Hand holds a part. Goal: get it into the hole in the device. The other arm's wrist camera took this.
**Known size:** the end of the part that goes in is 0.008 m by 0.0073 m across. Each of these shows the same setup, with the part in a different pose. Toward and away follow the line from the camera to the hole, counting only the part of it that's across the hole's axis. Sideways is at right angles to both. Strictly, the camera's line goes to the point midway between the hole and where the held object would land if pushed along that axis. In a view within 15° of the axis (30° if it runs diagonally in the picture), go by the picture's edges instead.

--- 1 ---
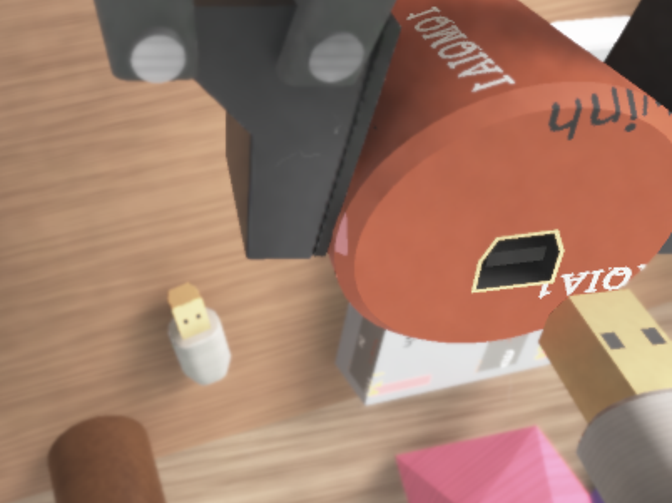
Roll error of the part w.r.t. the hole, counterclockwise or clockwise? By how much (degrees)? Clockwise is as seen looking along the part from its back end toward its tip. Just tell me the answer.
0.0 degrees

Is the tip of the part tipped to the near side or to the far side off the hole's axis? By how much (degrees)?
Near side, 2.8 degrees

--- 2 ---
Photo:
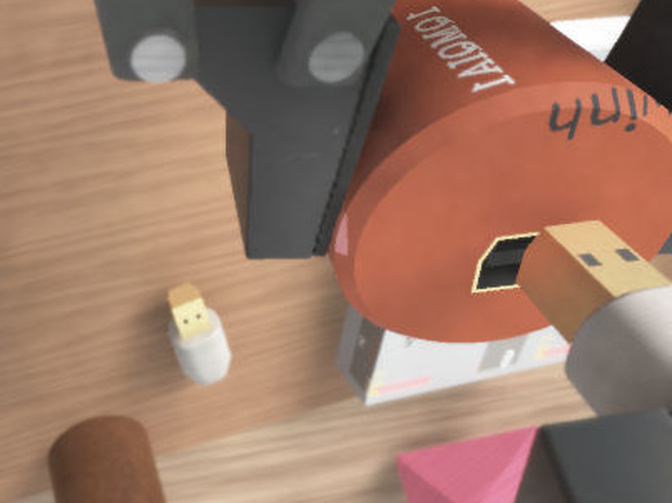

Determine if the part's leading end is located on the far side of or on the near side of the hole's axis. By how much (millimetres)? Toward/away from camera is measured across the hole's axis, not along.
Near side, 3.1 mm

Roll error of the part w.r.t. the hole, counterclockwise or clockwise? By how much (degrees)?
Clockwise, 3.7 degrees

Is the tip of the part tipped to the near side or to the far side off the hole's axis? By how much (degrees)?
Far side, 0.2 degrees

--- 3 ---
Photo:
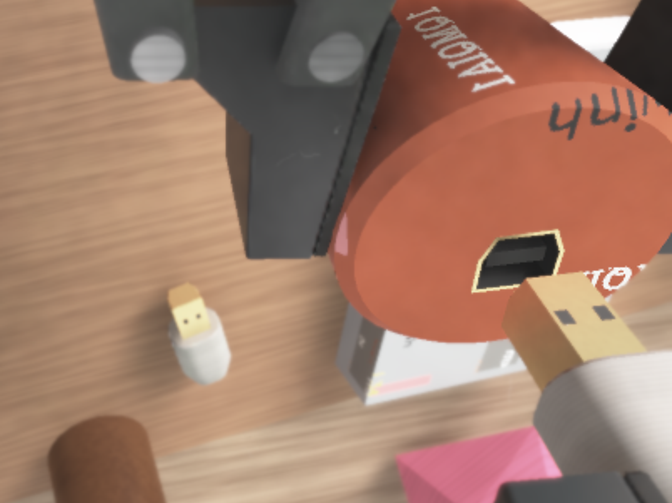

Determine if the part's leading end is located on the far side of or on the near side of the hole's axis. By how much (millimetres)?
0.0 mm

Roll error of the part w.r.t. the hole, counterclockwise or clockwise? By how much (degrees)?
0.0 degrees

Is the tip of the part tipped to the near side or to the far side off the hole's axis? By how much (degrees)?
0.0 degrees

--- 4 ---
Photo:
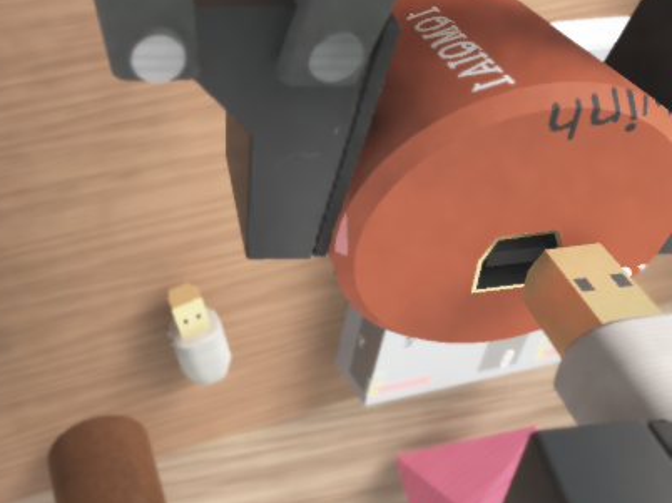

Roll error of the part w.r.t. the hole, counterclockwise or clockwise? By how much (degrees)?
0.0 degrees

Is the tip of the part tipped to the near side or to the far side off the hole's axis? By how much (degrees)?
Far side, 0.2 degrees

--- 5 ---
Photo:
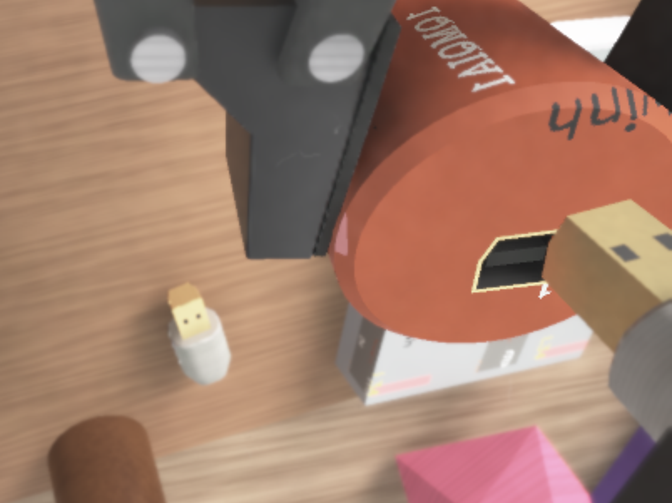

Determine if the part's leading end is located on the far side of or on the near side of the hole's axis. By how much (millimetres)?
Near side, 9.9 mm

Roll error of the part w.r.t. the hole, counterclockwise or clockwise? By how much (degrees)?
Counterclockwise, 4.1 degrees

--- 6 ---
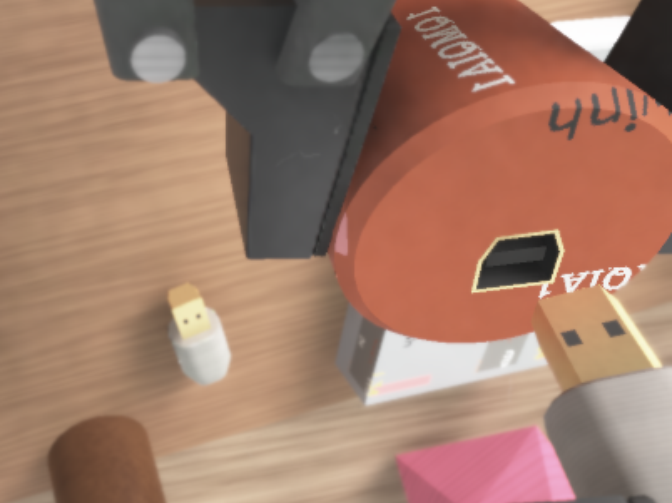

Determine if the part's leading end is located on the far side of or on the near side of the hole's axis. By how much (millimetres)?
Far side, 1.7 mm

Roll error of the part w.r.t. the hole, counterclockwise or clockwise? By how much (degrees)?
Counterclockwise, 20.6 degrees

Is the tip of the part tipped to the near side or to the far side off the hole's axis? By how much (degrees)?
Far side, 5.6 degrees

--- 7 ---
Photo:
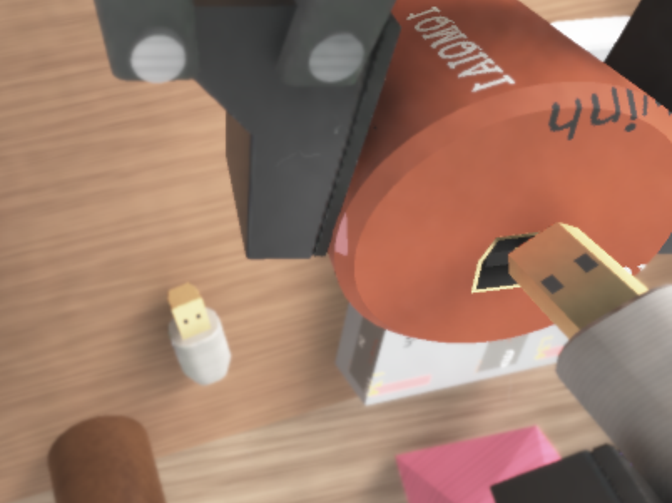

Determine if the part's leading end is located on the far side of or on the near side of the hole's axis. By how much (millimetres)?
Near side, 2.8 mm

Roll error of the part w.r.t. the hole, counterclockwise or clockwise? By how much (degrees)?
Counterclockwise, 34.7 degrees

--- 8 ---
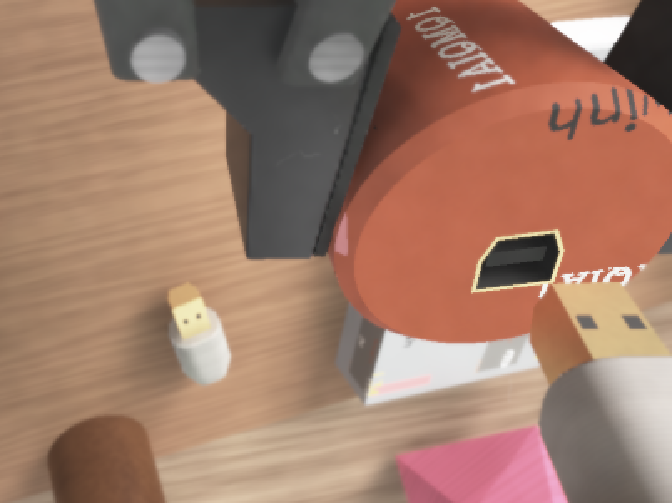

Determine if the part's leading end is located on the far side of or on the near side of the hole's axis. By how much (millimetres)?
Near side, 2.9 mm

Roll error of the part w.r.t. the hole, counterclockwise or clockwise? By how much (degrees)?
Counterclockwise, 1.8 degrees

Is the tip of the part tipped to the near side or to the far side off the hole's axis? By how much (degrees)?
Far side, 12.1 degrees
